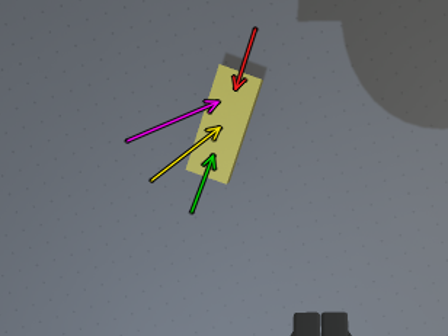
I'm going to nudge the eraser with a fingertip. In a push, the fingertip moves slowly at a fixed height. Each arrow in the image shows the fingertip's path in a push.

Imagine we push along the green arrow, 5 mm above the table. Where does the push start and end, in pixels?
From [191, 212] to [213, 155]

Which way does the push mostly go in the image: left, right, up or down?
up

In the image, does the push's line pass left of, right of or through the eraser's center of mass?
Through it

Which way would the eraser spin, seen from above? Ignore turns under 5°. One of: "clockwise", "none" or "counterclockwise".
none
